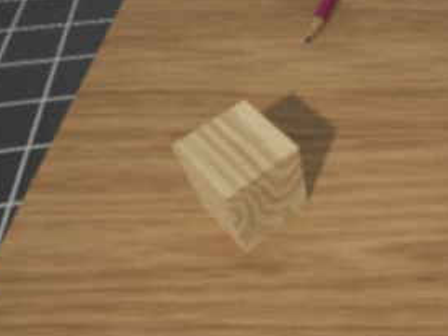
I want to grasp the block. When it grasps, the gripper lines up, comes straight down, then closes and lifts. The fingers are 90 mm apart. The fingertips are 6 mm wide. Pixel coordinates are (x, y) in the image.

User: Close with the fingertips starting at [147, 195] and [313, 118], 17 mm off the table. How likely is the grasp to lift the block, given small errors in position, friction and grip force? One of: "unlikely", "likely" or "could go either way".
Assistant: could go either way
